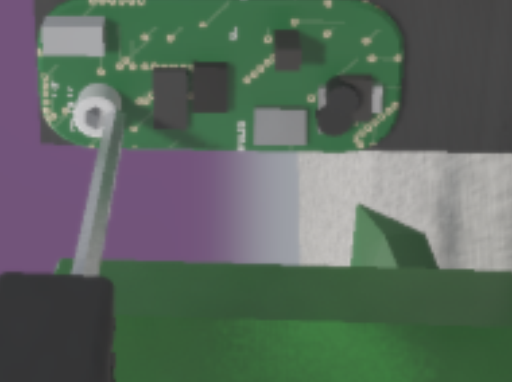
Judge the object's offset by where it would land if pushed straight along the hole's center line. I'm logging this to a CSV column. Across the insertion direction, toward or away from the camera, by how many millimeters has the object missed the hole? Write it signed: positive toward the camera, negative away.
1
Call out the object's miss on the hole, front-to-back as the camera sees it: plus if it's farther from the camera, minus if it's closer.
-1 mm
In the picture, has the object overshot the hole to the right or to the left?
It has overshot to the right.
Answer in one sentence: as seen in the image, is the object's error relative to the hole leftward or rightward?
Its error is rightward.
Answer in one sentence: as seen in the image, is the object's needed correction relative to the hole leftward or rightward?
Its needed correction is leftward.
